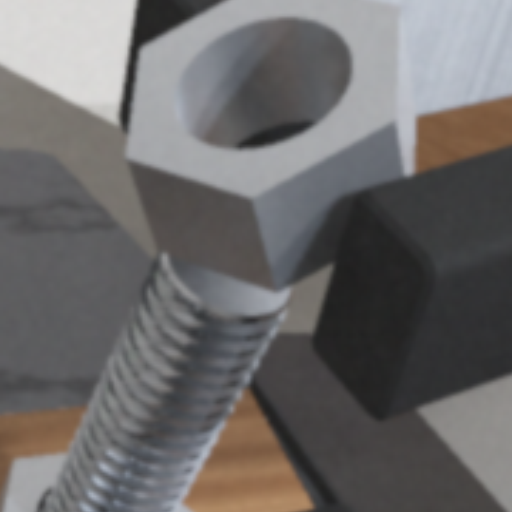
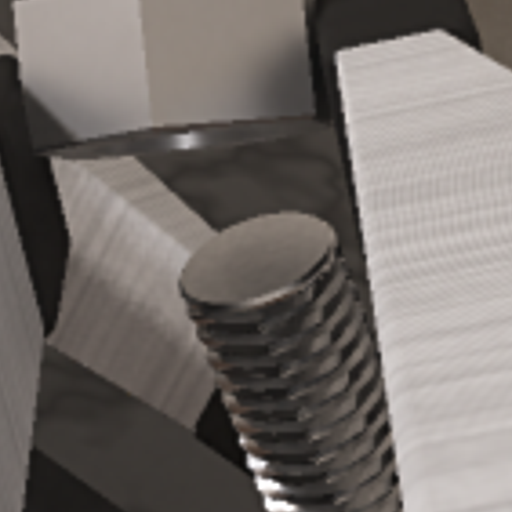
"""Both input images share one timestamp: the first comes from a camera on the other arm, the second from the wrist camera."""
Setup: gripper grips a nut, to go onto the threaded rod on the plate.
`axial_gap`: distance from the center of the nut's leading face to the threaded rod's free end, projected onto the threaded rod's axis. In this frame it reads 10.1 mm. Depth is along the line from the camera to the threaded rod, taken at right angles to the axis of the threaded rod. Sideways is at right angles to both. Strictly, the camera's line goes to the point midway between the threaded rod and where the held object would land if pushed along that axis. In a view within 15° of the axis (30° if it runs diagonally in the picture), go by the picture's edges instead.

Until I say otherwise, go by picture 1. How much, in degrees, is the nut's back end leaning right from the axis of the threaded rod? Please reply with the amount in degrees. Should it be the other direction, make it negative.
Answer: -29

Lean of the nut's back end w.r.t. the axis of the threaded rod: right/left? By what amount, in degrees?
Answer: 29° left

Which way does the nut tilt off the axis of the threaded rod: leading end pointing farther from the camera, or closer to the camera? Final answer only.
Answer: Farther

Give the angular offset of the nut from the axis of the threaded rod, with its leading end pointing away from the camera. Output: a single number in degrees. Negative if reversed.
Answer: 18

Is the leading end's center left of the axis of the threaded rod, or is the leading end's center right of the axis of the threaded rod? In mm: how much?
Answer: 1 mm right

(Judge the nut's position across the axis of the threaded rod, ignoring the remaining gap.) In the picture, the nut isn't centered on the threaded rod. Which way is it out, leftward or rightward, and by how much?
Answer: Rightward, 1 mm

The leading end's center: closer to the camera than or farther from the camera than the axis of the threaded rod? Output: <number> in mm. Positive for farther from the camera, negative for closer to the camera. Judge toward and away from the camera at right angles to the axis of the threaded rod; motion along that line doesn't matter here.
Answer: -1

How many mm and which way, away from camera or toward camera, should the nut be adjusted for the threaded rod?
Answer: 1 mm away from the camera.

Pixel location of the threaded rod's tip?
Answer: [229, 266]

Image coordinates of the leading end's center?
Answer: [286, 184]

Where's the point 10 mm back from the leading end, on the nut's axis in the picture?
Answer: [262, 84]

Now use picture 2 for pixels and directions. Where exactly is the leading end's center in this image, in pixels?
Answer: [187, 141]

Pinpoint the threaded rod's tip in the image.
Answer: [255, 257]

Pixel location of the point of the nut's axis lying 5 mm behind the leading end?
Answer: [179, 67]

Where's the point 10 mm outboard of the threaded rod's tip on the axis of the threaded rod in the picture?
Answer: [208, 136]

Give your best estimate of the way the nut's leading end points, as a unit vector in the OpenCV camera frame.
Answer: [0.11, 0.99, -0.05]

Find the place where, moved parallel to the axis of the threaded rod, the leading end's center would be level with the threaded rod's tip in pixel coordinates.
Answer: [234, 262]

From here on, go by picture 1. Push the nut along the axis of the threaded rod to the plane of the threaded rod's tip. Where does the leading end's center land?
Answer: [237, 280]
